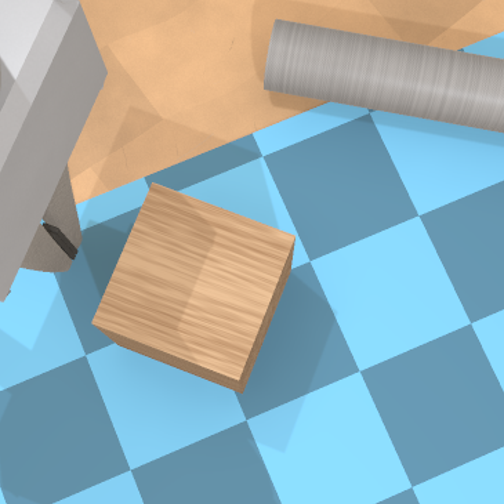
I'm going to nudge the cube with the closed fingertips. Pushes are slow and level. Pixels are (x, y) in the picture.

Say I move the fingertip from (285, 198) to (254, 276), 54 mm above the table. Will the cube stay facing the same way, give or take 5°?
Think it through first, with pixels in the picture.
In the picture, it goes mostly down.
The center of mass is at (200, 294). Projected to the push's height, it's at (196, 284).
The push's line passes right of the center of mass.
Pushing down, right of the center of mass, turns it clockwise.
Answer: No
